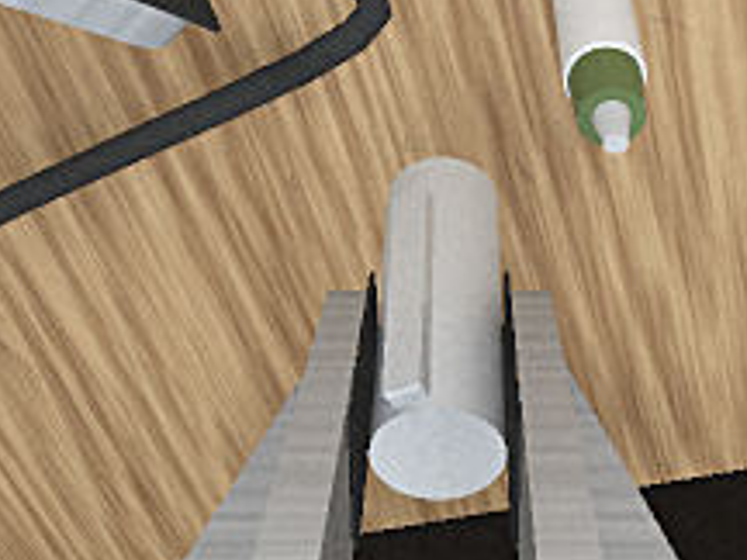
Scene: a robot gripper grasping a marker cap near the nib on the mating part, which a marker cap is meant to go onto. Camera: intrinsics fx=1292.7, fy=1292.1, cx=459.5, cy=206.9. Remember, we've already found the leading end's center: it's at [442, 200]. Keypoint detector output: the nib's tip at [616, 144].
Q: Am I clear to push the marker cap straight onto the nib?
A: No. Move the marker cap 25.8 mm right and 4.2 mm farther from the camera. Then slide it straight on.

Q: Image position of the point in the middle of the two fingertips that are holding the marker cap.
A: [439, 323]

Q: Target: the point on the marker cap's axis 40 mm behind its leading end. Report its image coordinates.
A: [438, 413]

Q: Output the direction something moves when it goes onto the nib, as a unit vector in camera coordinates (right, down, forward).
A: [0.00, -0.60, 0.80]

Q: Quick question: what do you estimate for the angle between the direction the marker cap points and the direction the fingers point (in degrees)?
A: 16°

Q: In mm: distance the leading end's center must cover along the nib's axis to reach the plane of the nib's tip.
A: 16.3 mm

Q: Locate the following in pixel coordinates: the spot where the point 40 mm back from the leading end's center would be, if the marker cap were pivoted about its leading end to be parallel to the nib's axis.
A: [438, 407]

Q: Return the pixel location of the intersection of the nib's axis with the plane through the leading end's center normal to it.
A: [627, 209]

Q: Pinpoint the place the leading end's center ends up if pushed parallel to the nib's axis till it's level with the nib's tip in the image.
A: [443, 135]
